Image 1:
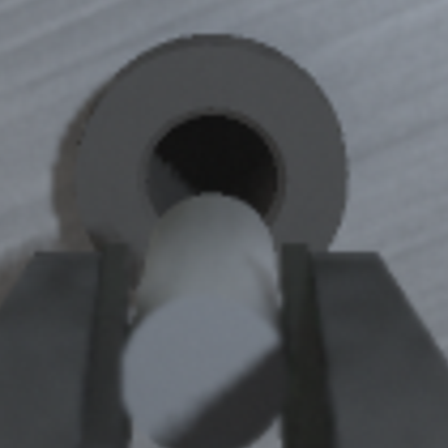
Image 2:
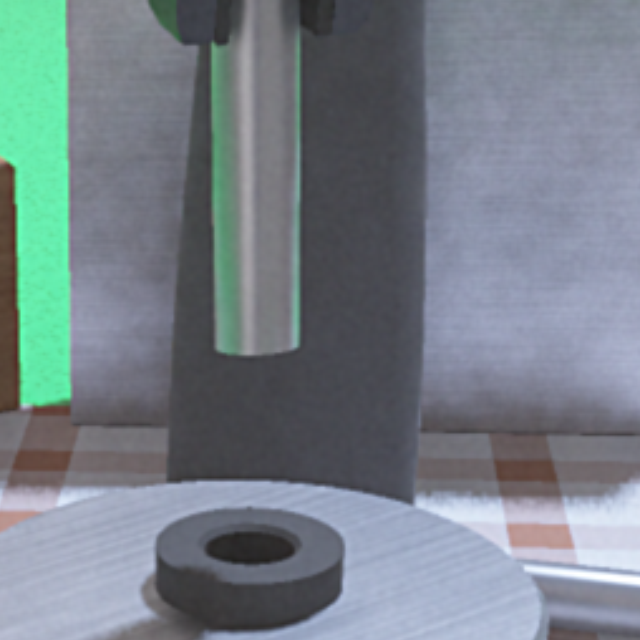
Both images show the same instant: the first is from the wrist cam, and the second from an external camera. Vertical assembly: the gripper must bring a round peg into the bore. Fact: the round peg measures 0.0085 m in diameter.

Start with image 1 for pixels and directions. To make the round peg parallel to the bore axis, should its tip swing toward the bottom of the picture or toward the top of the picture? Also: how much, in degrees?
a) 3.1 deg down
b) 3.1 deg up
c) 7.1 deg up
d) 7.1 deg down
c
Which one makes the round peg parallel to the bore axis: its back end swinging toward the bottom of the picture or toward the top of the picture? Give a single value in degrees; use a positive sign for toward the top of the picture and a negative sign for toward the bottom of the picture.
-7.1
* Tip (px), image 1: (210,257)
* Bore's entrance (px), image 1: (211,181)
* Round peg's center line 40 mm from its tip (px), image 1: (205,357)
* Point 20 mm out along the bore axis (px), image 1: (211,249)
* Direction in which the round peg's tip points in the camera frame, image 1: [0.03, -0.21, 0.98]
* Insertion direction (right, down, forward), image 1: [0.03, -0.33, 0.94]
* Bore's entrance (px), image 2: (249,543)
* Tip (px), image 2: (256,346)
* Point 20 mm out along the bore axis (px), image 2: (256,365)
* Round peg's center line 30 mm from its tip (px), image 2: (255,35)
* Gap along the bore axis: 22.0 mm
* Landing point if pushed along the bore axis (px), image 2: (249,543)
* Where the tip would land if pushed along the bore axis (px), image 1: (211,182)
